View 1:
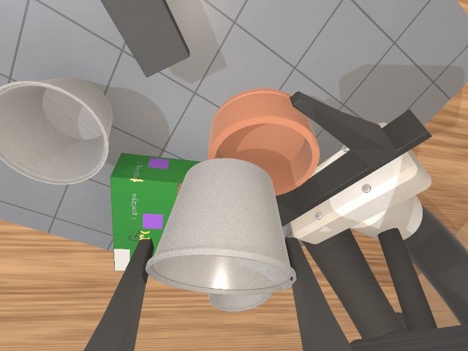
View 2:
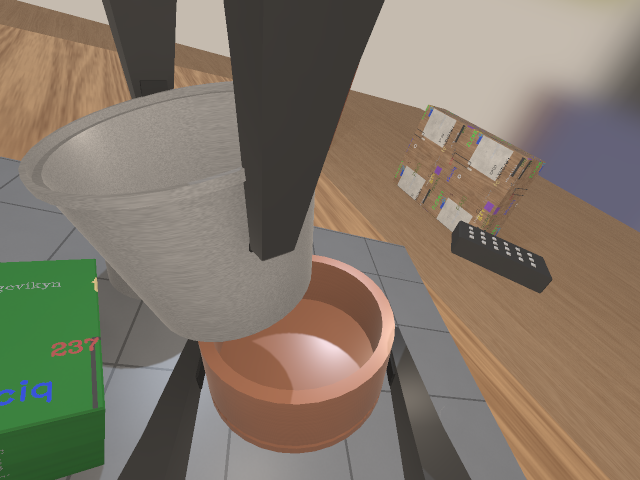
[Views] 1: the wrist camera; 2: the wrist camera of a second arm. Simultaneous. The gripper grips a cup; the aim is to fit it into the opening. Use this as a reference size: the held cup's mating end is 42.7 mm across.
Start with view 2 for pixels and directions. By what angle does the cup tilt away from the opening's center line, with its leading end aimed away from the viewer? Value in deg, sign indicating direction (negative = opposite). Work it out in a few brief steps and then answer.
Leading end at [235, 277]
30 mm back along its center line: [203, 182]
If it were straight, that would be at [223, 179]
The difference has a component of 1.3 px toward the viewer
At about 2.0 px/mm, that's 1.3 / 2.0 = 0.6 mm
Its tail end leans asin(0.6 / 30) = 1° that way, so its leading end points away from the viewer
=> +1
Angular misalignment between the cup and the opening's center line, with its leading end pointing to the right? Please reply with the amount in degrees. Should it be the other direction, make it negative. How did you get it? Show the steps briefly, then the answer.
Leading end at [235, 277]
30 mm back along its center line: [203, 182]
If it were straight, that would be at [223, 179]
The difference has a component of 20.3 px to the left
At about 4.52 px/mm, that's 20.3 / 4.52 = 4.5 mm
Its tail end leans asin(4.5 / 30) = 9° that way, so its leading end points to the right
=> +9
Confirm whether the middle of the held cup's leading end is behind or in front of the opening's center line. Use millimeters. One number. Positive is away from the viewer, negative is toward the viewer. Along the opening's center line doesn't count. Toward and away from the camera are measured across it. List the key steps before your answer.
View 2: leading end at [235, 277], opening at [297, 312]
View 1: leading end at [228, 185], opening at [263, 163]
Let g be the gap along the axis, d the offset away from view 2's camera, and s the offset to the right in view 2
s ≈ -16.4 mm
In view 2 it looks 9.6 mm out along the axis: 0.68 g + 0.73 d + 0.09 s = 9.6
In view 1 it looks 8.9 mm out along the axis: 0.7 g - 0.46 d - 0.54 s = 8.9
Solving: g = 6.2 mm, d = 9.4 mm
=> +9.4
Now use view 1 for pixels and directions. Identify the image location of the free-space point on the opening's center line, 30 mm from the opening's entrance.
[268, 215]
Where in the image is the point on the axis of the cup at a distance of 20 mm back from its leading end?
[225, 223]
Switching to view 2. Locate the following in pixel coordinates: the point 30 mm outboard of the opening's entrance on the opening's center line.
[298, 220]
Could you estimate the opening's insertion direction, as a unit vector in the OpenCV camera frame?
[-0.05, 0.81, 0.58]
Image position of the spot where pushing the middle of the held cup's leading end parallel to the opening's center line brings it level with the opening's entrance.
[237, 293]
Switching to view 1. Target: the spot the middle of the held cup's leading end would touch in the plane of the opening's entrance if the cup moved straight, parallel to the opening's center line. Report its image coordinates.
[228, 176]
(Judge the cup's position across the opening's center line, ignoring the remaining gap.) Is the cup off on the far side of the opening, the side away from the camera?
Yes
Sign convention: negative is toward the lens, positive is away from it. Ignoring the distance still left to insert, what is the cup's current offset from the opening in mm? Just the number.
8.2
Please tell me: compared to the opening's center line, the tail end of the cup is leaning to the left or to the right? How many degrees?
4° left
